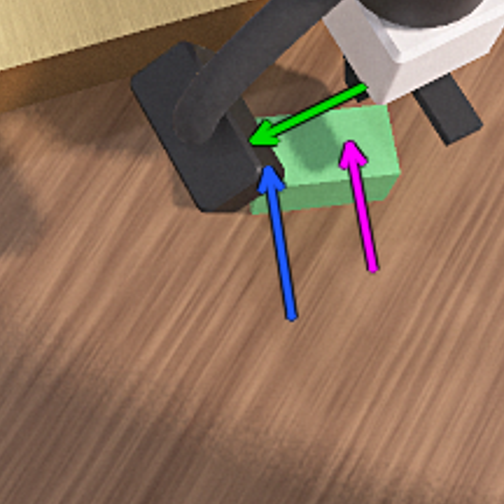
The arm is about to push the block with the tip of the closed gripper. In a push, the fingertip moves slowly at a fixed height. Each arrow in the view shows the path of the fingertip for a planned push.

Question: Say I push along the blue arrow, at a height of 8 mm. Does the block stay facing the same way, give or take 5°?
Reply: No
